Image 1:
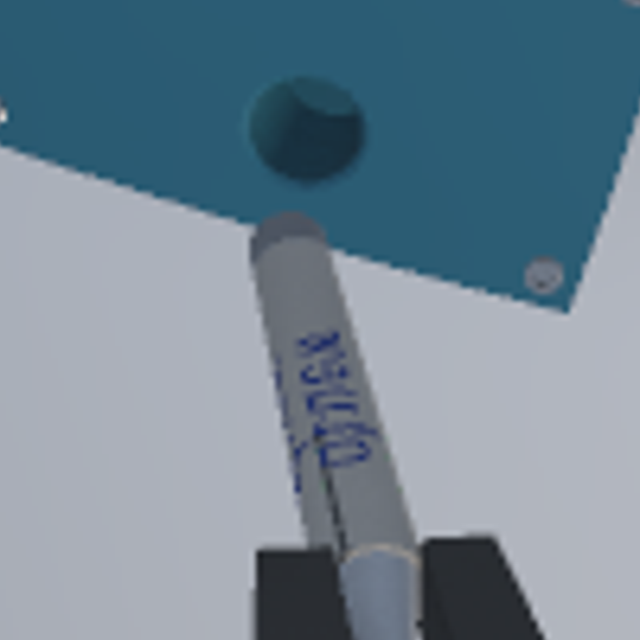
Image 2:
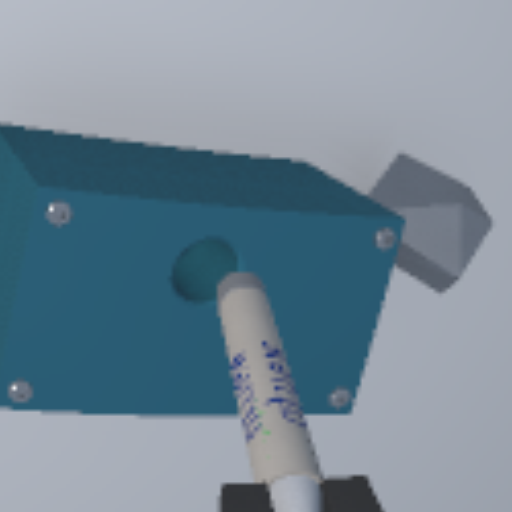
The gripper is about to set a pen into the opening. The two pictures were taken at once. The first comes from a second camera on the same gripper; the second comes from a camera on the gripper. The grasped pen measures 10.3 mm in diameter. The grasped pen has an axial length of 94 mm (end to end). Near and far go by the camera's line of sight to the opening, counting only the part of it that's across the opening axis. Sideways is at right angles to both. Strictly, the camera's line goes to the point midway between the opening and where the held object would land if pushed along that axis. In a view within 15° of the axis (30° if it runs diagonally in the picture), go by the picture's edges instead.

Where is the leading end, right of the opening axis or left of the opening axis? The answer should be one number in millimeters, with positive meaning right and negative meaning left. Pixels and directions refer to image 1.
4.2
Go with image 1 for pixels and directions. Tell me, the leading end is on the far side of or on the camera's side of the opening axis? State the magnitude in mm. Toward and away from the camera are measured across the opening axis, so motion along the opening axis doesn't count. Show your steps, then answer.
Image 1: leading end at [286, 243], opening at [304, 133]
Image 2: leading end at [239, 290], opening at [207, 273]
Let g be the gap along the axis, d the offset away from image 1's camera, and s the offset to the right in image 1
s ≈ 4.2 mm
In image 1 it looks 14.3 mm out along the axis: 0.42 g + 0.91 d - 0.02 s = 14.3
In image 2 it looks 7.6 mm out along the axis: 0.53 g - 0.41 d - 0.74 s = 7.6
Solving: g = 23.9 mm, d = 4.8 mm
Answer: 4.8 mm to the far side
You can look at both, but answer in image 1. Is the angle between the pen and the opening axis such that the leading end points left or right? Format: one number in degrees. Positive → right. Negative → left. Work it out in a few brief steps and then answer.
Leading end at [286, 243]
50 mm back along its center line: [336, 443]
If it were straight, that would be at [193, 445]
The difference has a component of 128.1 px right
At about 9.46 px/mm, that's 128.1 / 9.46 = 13.5 mm
Its rear end leans asin(13.5 / 50) = 16° that way, so its leading end points left
Answer: -16
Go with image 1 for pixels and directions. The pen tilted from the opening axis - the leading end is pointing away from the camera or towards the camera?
Away
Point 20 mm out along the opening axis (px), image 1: [276, 190]
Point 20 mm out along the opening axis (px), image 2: [241, 305]
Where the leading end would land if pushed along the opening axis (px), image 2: [198, 252]
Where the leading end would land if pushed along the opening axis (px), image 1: [318, 170]
